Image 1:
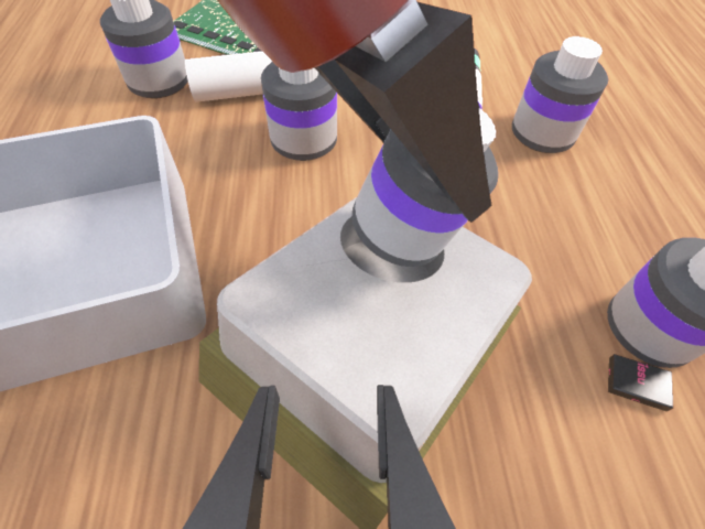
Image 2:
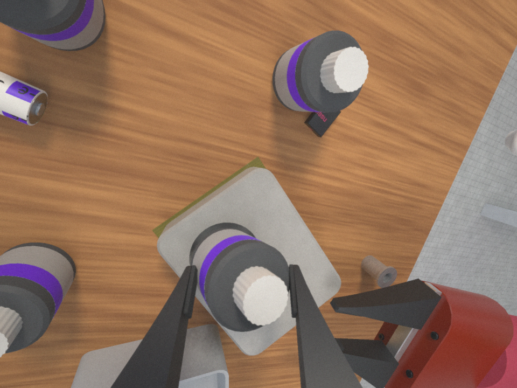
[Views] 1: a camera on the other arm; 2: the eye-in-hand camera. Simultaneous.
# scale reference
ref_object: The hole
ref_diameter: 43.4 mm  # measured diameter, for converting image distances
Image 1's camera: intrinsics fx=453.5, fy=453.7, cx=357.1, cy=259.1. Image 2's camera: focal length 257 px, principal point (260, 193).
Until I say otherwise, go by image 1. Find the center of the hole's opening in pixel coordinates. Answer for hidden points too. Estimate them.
(392, 242)
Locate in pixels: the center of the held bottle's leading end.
(396, 227)
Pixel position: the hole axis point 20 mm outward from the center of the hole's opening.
(404, 204)
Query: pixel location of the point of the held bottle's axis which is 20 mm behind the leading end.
(417, 195)
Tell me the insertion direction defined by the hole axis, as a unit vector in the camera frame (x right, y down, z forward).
[-0.17, 0.69, 0.70]
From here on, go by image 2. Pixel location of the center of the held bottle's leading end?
(224, 260)
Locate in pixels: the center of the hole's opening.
(225, 257)
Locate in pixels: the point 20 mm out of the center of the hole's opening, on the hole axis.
(228, 271)
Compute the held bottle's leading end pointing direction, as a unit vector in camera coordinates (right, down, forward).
[-0.42, -0.04, 0.91]
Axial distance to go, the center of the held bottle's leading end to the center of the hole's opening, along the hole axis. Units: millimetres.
7 mm
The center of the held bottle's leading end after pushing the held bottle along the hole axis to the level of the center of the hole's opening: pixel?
(223, 256)
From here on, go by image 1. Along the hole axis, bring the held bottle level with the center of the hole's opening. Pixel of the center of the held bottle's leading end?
(393, 239)
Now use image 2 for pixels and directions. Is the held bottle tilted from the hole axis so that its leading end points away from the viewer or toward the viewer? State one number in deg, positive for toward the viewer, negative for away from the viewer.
-3
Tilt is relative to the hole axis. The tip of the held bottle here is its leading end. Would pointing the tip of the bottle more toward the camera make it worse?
No
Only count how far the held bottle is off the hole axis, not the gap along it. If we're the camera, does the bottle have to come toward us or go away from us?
away from us
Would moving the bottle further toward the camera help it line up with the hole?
No
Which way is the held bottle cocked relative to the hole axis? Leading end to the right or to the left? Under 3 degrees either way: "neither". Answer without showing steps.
left
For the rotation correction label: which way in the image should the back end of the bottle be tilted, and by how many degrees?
Left, 14°
